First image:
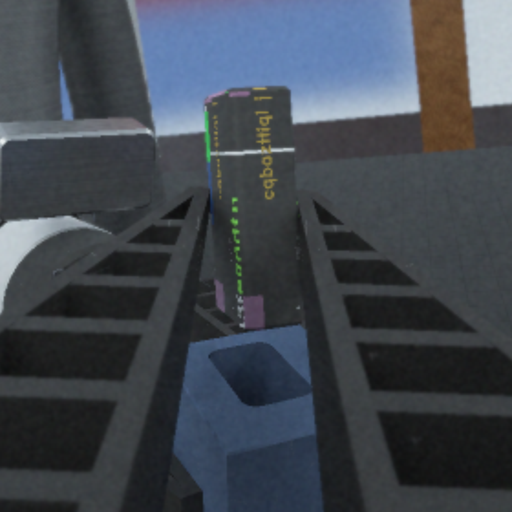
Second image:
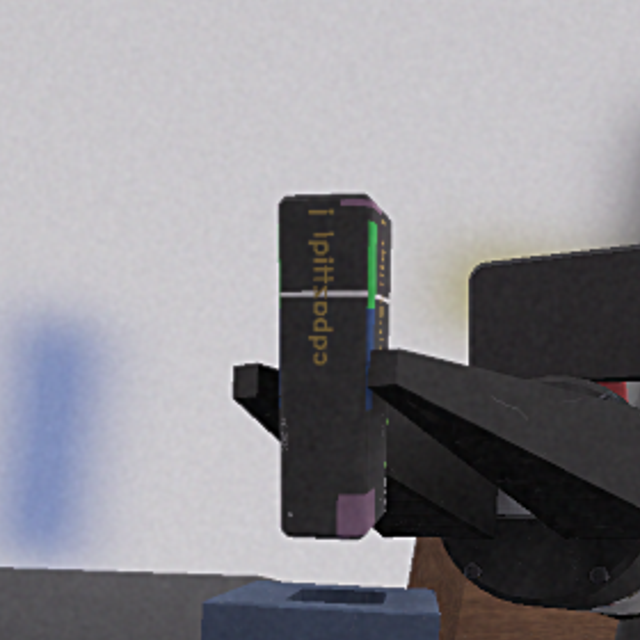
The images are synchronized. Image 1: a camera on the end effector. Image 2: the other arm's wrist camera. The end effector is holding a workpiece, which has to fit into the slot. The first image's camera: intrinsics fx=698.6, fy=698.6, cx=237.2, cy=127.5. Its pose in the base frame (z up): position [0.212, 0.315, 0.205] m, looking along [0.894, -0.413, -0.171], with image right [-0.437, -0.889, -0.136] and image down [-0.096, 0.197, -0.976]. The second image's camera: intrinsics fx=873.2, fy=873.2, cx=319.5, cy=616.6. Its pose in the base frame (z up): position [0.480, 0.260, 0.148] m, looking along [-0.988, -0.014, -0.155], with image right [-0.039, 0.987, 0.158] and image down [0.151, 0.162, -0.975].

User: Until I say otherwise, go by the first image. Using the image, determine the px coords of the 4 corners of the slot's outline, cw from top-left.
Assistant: [204, 352], [266, 340], [318, 393], [247, 409]
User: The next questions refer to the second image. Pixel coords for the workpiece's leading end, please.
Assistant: [335, 525]
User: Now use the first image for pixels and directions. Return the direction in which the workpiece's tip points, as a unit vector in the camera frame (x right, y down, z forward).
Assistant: [0.07, 1.00, -0.02]
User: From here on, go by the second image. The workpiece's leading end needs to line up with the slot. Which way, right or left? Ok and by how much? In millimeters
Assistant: right, 1 mm
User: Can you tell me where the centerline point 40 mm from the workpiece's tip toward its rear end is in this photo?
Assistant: [338, 260]
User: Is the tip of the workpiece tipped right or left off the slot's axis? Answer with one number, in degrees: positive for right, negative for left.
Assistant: 2
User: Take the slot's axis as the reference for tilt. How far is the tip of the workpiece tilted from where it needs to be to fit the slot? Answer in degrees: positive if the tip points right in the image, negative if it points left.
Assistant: +2°
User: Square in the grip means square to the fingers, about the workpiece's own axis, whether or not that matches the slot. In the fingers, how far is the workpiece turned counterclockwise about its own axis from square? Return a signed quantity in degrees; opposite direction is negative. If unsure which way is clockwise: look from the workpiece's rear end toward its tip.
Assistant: 17
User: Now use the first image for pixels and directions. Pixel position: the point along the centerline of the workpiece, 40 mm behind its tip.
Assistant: [246, 125]
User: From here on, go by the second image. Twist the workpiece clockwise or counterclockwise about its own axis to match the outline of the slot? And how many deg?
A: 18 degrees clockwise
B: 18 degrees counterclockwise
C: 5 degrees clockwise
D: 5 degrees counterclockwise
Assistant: D
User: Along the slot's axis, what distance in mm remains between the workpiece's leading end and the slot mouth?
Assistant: 11 mm
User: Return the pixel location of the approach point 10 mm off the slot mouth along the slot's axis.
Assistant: [342, 535]
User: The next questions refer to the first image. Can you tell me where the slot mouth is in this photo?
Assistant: [257, 371]
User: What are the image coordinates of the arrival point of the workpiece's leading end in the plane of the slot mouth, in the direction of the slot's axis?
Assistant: [259, 367]
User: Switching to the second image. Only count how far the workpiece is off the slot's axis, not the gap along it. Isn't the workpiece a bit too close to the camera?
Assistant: Yes
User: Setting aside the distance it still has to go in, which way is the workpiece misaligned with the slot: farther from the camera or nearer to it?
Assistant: Nearer
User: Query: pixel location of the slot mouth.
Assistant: [339, 595]
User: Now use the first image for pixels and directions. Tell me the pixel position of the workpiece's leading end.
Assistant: [259, 316]
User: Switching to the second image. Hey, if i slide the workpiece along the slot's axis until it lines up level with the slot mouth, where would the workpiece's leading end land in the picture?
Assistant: [332, 596]
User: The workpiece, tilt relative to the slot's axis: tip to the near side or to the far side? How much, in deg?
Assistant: far side, 10 degrees
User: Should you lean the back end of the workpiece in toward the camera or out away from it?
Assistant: away
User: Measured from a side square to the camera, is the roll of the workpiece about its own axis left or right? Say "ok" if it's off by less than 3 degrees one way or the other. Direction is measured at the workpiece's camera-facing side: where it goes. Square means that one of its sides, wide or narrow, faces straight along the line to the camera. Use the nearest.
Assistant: left
